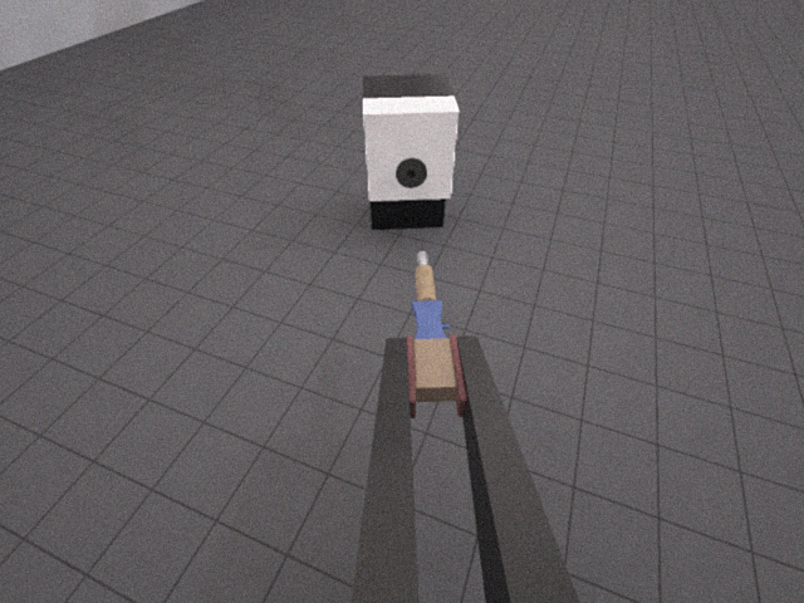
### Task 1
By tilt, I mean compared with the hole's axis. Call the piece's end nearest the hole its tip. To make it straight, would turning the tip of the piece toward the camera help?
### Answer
Yes

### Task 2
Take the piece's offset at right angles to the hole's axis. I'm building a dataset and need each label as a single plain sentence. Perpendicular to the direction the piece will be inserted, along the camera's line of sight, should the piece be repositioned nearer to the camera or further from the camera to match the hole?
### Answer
It should be repositioned nearer to the camera.

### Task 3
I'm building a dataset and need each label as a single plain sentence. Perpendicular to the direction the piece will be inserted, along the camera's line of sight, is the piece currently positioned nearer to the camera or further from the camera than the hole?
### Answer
It is positioned further from the camera.
